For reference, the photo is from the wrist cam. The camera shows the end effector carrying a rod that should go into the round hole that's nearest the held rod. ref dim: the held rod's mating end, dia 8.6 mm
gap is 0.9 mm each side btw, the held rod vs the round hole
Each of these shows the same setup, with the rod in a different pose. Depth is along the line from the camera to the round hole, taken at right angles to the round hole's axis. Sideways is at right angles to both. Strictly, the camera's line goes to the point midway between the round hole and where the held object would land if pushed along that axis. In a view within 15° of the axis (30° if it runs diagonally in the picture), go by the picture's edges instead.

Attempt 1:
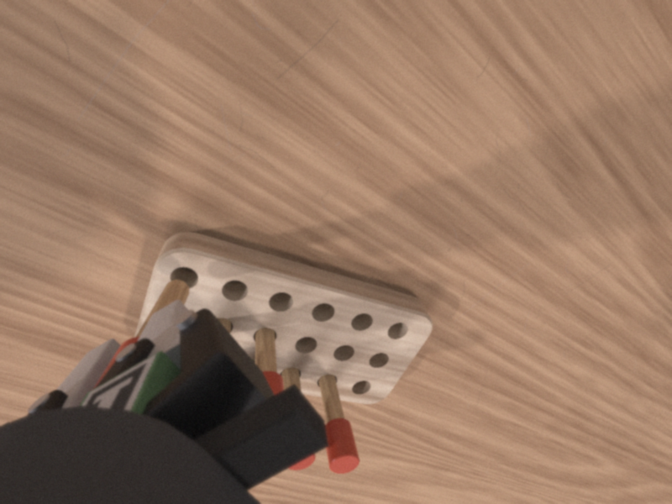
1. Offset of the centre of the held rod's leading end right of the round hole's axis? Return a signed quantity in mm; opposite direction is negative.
-1

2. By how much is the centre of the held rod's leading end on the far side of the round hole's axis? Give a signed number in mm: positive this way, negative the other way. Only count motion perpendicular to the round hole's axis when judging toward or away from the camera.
-1

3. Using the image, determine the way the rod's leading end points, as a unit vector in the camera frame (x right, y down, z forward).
[-0.15, -0.37, 0.92]

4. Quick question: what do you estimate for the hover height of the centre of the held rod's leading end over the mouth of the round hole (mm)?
9

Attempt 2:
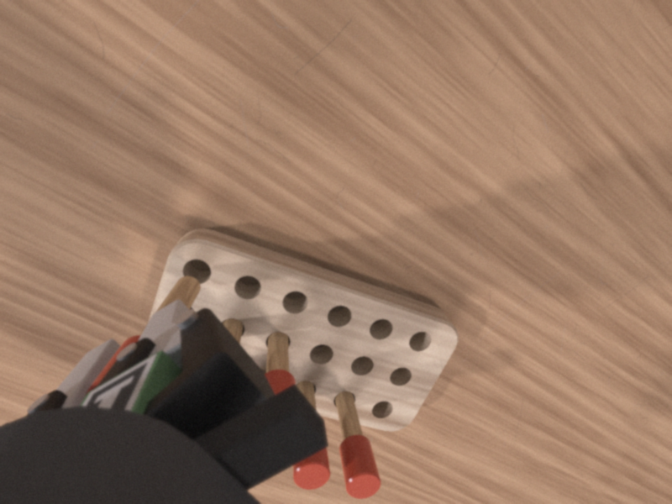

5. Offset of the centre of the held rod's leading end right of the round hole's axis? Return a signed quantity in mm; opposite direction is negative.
0

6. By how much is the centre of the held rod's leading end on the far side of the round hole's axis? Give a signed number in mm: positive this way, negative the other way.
3

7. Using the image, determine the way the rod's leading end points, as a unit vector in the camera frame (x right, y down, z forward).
[-0.06, -0.39, 0.92]

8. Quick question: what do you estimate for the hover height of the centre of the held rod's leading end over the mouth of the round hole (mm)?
7

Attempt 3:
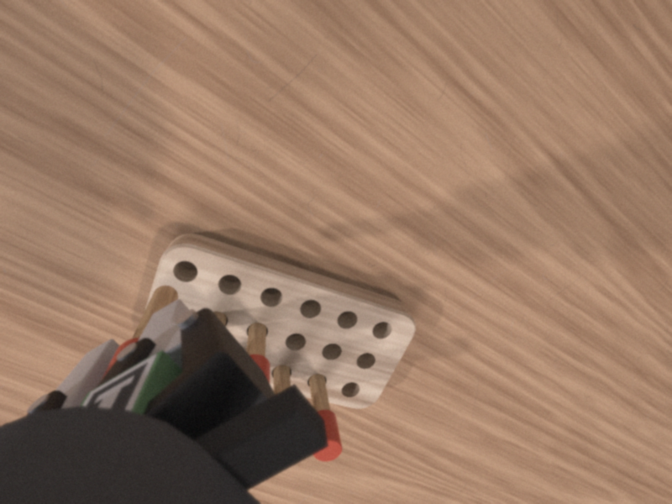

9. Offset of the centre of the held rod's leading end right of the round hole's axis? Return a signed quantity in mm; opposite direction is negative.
-2

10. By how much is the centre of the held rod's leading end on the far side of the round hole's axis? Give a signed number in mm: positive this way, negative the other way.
-3

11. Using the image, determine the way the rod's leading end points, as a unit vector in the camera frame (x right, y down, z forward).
[-0.24, -0.33, 0.91]

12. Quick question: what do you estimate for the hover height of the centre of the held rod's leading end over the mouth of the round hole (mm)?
30

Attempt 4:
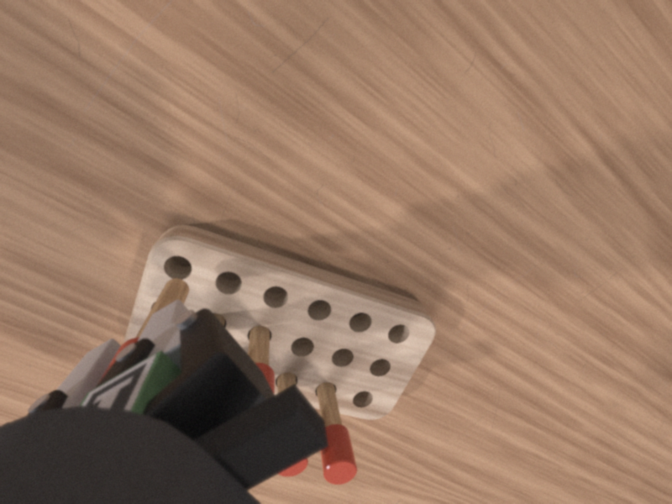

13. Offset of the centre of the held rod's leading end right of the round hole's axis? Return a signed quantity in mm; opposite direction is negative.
3

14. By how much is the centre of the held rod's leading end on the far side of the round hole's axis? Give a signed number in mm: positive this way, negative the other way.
2

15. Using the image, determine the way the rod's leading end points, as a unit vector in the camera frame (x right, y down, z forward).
[-0.15, -0.38, 0.91]

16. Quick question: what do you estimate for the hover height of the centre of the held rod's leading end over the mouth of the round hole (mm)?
11
